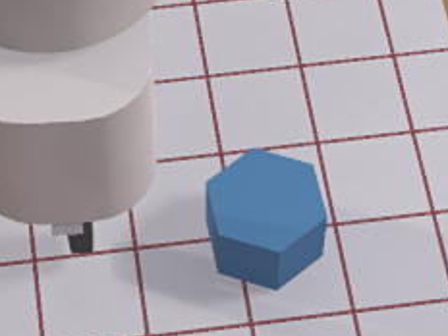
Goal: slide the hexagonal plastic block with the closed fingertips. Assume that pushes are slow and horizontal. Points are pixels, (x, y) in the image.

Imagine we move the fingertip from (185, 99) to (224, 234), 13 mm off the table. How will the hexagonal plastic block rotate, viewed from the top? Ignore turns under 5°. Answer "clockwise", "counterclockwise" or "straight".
counterclockwise
